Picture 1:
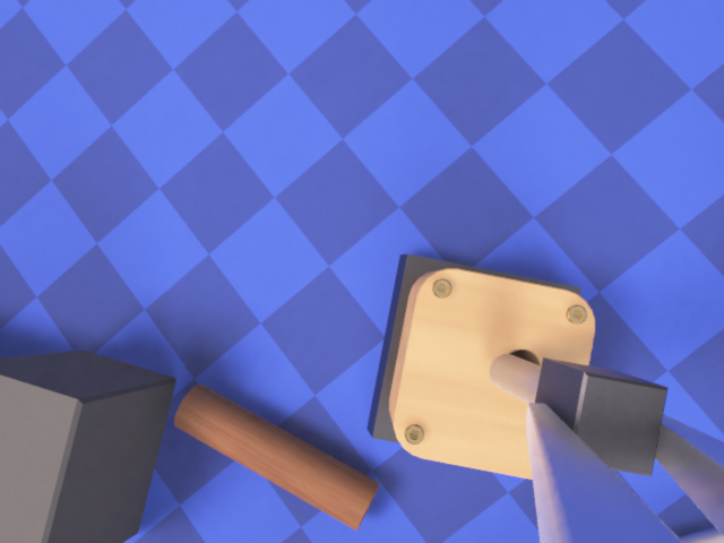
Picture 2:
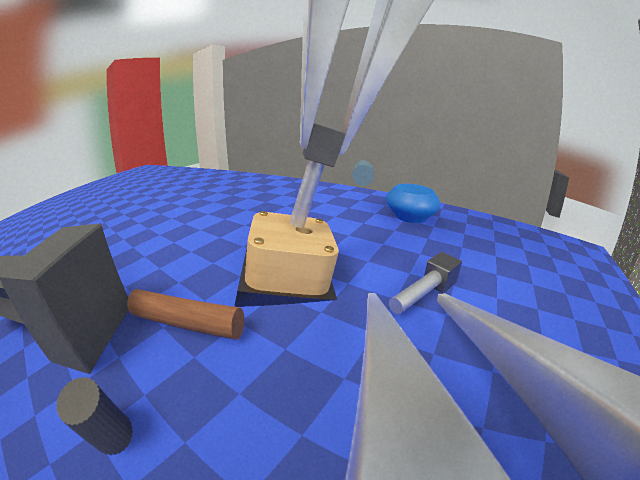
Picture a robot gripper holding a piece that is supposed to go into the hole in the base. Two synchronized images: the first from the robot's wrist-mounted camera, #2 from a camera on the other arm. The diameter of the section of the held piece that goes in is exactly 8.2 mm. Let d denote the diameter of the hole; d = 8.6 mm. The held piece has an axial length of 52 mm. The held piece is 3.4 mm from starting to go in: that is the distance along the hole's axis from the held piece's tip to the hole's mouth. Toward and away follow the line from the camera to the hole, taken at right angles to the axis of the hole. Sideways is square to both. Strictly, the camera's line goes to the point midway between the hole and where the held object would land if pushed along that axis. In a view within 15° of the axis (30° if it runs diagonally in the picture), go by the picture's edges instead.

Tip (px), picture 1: (506, 371)
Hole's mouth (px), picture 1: (523, 367)
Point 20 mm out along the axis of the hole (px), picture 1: (547, 379)
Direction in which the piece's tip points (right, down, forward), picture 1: [-0.13, -0.01, 0.99]
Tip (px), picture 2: (296, 224)
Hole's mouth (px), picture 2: (304, 230)
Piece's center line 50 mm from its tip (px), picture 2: (327, 131)
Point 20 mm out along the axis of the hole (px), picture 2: (311, 194)
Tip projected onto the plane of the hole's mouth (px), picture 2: (295, 230)
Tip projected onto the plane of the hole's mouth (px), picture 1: (502, 369)
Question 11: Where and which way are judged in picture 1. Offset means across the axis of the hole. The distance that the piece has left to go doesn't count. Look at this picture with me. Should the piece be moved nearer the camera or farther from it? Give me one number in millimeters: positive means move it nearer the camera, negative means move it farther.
-4.0 mm
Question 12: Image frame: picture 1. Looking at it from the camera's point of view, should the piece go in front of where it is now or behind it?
behind
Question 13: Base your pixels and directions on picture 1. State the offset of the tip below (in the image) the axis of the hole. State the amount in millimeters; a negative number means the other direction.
2.7
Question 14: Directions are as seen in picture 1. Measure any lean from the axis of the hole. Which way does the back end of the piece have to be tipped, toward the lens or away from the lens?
Toward the lens
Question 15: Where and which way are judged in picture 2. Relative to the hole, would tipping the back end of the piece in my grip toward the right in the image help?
No
